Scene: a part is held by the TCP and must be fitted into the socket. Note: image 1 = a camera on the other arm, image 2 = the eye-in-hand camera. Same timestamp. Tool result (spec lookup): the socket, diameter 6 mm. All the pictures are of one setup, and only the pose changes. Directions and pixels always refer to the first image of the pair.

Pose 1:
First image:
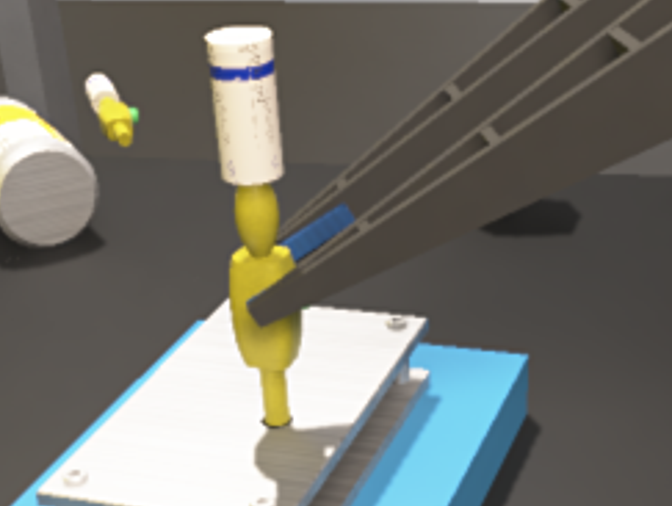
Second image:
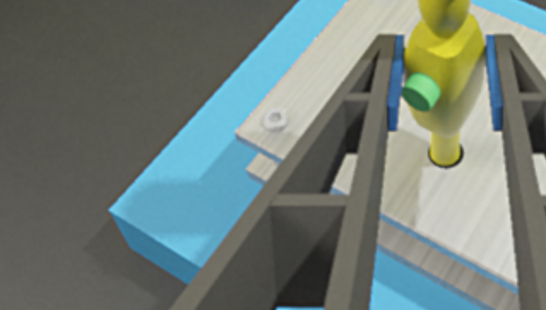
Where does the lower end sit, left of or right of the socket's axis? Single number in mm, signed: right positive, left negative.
0
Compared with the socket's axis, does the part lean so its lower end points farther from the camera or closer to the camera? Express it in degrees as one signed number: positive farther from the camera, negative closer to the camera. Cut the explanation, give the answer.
0
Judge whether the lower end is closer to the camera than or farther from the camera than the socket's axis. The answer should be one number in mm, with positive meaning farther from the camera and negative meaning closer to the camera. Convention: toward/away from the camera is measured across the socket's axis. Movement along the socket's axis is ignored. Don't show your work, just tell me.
0
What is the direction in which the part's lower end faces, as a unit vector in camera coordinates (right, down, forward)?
[0.05, 0.83, 0.55]

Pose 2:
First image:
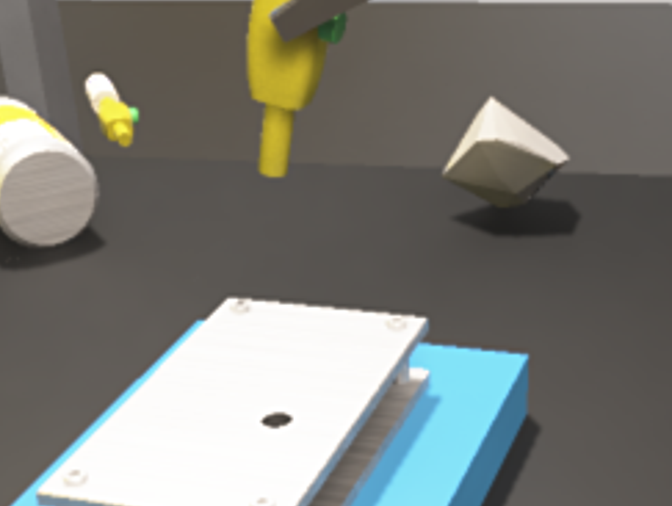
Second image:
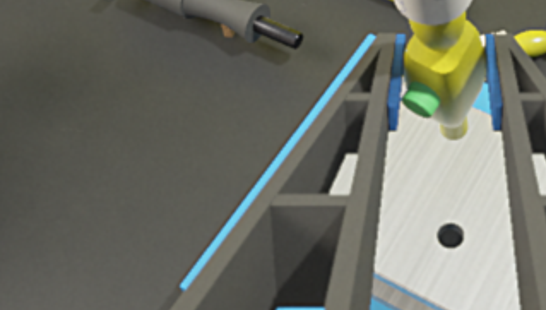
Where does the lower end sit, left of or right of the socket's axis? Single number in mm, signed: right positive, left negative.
+4
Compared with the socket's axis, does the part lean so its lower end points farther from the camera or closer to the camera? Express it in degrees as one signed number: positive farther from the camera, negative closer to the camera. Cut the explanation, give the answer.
+3
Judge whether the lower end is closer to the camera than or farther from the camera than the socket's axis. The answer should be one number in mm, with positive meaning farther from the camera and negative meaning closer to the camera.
+1
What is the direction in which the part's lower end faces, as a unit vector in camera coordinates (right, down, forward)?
[-0.16, 0.81, 0.57]
